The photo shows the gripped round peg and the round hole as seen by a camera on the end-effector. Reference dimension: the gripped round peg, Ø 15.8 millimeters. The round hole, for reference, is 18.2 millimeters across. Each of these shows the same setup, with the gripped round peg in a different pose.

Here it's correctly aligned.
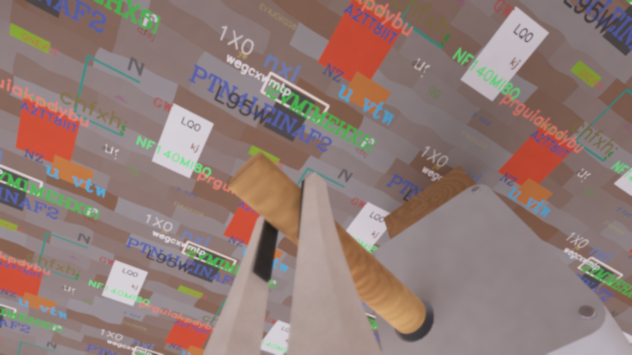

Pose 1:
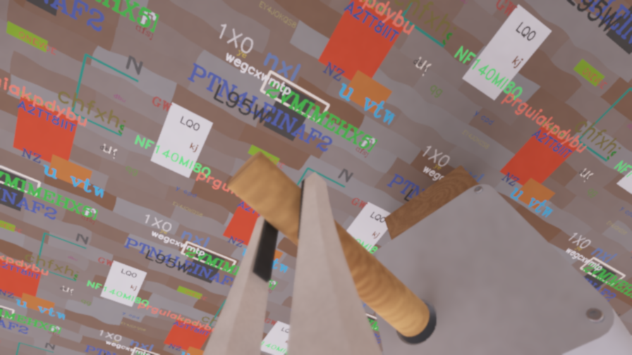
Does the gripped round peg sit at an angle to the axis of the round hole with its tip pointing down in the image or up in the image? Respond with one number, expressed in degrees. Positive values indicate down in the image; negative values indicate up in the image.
0
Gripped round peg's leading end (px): (412, 317)
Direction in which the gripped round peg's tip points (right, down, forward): [0.68, 0.66, 0.32]
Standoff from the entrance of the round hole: 3 mm

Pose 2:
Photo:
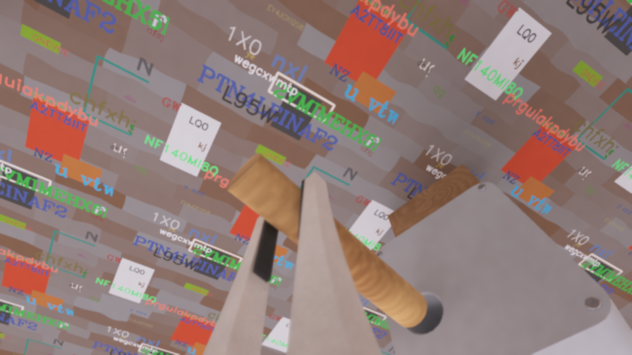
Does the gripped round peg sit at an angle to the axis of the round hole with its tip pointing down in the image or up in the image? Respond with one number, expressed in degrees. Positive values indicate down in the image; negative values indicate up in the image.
-2
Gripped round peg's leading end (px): (410, 309)
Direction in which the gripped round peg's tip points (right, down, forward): [0.68, 0.63, 0.38]
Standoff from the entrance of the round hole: 8 mm

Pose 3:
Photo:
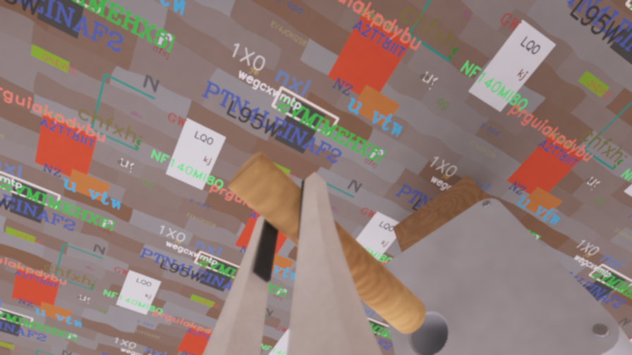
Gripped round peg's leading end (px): (409, 315)
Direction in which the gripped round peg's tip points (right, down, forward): [0.67, 0.65, 0.36]
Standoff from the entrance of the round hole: 14 mm

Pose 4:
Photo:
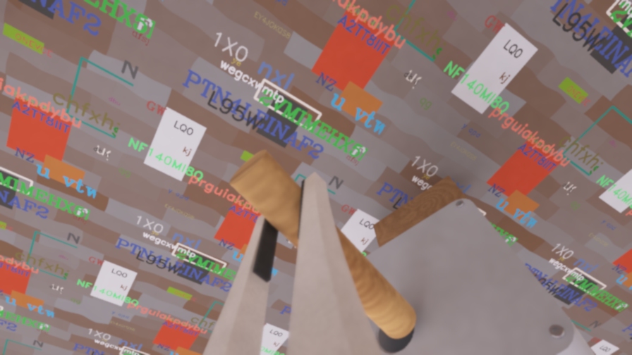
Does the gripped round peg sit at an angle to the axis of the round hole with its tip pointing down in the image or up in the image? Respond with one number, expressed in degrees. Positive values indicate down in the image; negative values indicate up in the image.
2
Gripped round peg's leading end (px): (399, 320)
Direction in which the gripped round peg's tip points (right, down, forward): [0.62, 0.69, 0.37]
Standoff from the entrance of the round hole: 4 mm

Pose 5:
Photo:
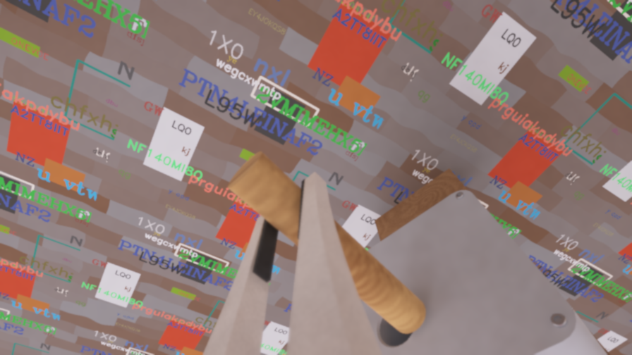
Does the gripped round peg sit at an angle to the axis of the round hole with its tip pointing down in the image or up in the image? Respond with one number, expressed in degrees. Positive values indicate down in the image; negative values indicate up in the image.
0
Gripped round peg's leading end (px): (409, 315)
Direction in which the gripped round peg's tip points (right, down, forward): [0.67, 0.65, 0.36]
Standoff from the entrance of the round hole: 1 mm

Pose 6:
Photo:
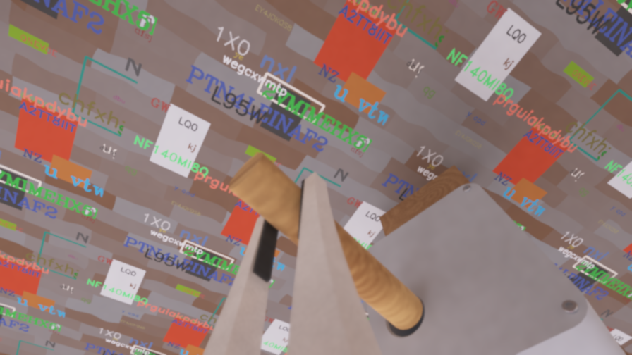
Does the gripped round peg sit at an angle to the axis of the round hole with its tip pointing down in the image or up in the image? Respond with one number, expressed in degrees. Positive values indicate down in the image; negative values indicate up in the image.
0
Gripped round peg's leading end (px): (406, 311)
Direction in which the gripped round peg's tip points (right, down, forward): [0.66, 0.65, 0.39]
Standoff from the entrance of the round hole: 1 mm

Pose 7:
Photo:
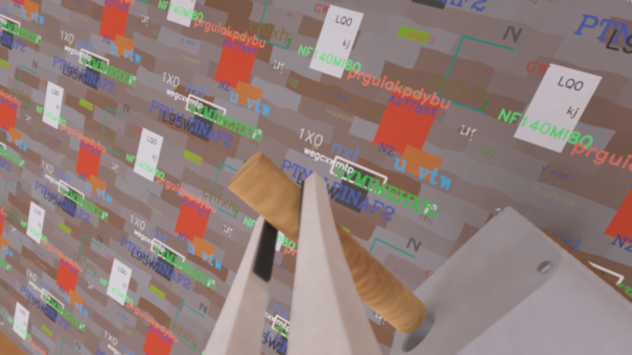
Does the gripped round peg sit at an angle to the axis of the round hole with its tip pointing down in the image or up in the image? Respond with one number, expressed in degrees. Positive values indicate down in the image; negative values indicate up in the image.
-2
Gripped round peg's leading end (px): (409, 315)
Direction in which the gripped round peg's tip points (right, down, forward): [0.67, 0.65, 0.36]
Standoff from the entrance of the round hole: 6 mm
